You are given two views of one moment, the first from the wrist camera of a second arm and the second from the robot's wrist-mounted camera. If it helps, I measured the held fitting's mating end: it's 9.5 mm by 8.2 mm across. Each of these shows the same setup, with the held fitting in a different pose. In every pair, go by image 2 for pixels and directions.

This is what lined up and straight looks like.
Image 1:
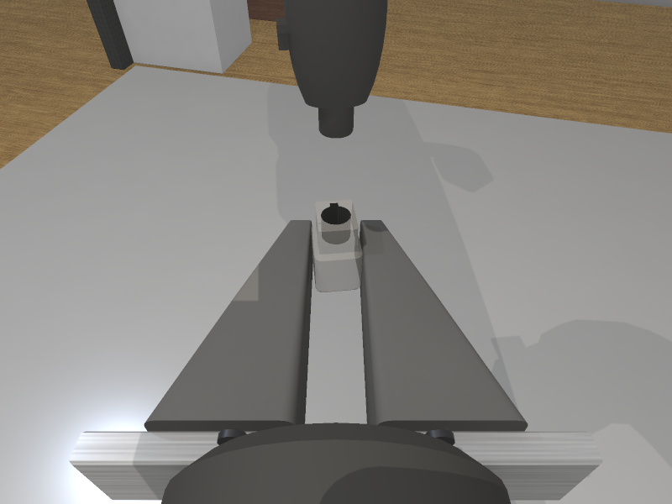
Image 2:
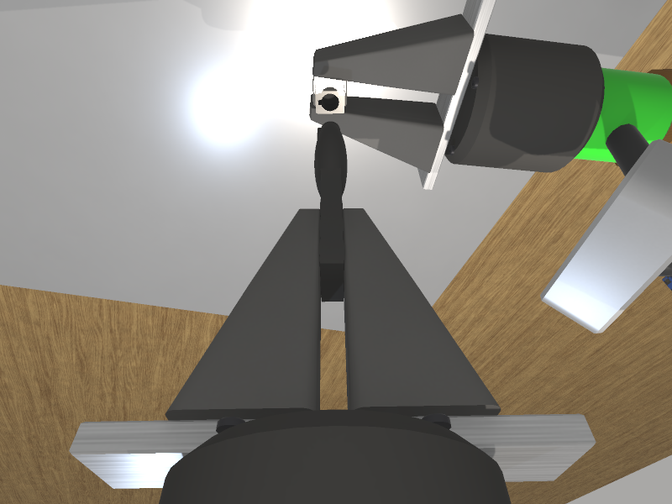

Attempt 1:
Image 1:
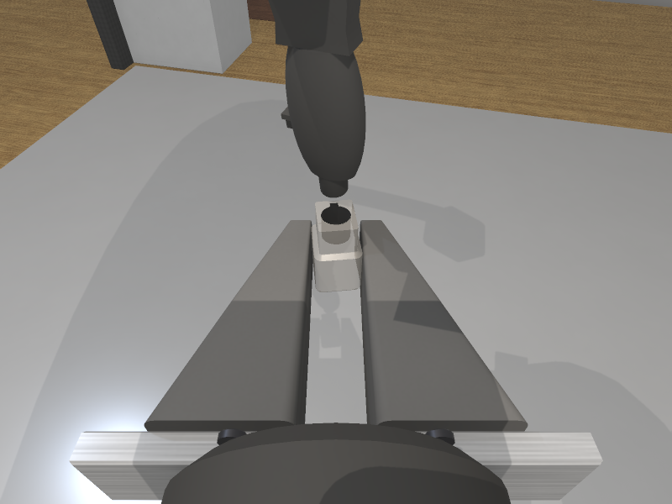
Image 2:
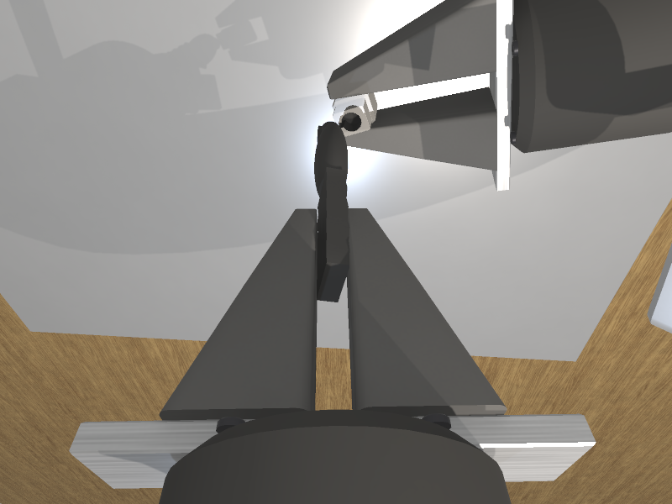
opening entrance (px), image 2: (351, 122)
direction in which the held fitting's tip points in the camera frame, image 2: [-0.02, -0.70, 0.71]
